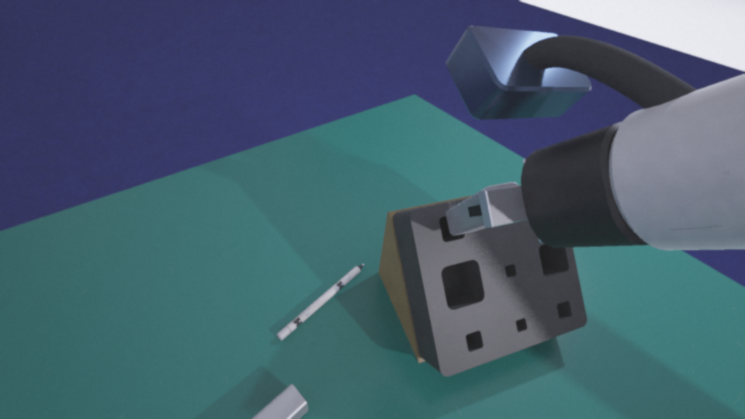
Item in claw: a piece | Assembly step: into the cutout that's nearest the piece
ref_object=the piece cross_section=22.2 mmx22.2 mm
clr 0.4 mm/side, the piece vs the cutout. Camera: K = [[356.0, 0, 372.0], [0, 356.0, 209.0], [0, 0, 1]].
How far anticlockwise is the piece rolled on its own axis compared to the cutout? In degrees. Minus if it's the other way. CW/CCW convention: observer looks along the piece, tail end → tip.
-2

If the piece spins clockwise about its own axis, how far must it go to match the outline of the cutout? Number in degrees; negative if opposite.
-2

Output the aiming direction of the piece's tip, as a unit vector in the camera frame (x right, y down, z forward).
[-0.07, 0.17, 0.98]

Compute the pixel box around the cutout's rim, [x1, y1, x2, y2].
[438, 212, 465, 243]

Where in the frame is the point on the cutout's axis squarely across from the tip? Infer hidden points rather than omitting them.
(462, 227)

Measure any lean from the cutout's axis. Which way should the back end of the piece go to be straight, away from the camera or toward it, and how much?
Away from the camera, 13 degrees.

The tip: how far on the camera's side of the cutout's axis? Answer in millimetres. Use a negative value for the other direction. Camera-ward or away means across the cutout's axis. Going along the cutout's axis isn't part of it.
1.3

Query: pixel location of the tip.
(460, 221)

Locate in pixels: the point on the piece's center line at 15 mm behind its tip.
(466, 218)

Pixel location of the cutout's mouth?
(452, 227)

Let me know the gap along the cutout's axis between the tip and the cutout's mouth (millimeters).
16.7

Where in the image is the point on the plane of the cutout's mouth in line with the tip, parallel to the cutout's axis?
(450, 221)
